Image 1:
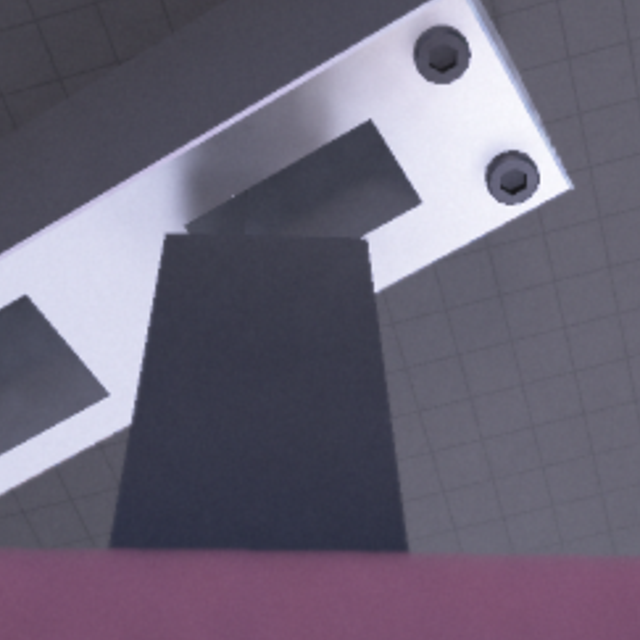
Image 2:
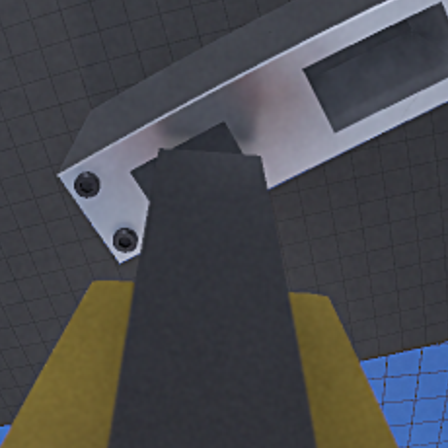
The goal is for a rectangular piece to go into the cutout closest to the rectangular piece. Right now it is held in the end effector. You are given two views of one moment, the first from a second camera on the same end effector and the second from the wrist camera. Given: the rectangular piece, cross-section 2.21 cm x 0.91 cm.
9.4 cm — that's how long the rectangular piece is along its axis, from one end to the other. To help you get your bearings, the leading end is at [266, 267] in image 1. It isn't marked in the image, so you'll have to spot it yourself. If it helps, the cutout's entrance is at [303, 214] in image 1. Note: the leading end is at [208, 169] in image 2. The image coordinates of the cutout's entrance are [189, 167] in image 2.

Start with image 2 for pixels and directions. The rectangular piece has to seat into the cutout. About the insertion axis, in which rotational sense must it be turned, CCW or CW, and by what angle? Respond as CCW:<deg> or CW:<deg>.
CCW:34
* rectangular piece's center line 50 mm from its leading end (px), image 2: [209, 292]
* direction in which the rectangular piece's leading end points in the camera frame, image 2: [0.01, -0.49, 0.87]
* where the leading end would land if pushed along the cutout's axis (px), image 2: [208, 156]
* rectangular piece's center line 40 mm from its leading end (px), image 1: [261, 486]

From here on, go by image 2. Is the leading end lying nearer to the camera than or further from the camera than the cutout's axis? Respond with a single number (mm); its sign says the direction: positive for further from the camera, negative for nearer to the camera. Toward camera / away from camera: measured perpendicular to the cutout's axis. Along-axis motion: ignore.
-2.9

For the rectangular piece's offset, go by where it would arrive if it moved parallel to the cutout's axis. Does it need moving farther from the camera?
Yes.
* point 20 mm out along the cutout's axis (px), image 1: [306, 297]
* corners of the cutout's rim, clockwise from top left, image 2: [129, 171], [224, 120], [249, 164], [156, 212]
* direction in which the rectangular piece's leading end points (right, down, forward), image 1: [-0.04, -0.50, 0.86]
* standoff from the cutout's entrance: 7.7 mm

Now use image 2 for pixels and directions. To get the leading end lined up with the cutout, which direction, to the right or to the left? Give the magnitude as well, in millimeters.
left, 4.3 mm

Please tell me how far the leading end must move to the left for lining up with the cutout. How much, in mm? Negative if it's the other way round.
4.3
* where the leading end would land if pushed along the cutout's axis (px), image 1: [266, 237]
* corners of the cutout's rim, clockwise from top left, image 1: [183, 225], [370, 118], [423, 203], [240, 303]
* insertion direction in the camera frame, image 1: [-0.04, -0.50, 0.86]
